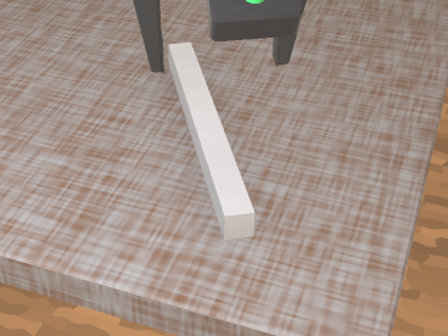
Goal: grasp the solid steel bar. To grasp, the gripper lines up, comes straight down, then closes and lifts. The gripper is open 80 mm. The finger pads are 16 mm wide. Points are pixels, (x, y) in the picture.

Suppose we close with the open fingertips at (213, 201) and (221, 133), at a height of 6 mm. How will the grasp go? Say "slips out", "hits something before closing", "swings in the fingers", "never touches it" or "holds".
hits something before closing
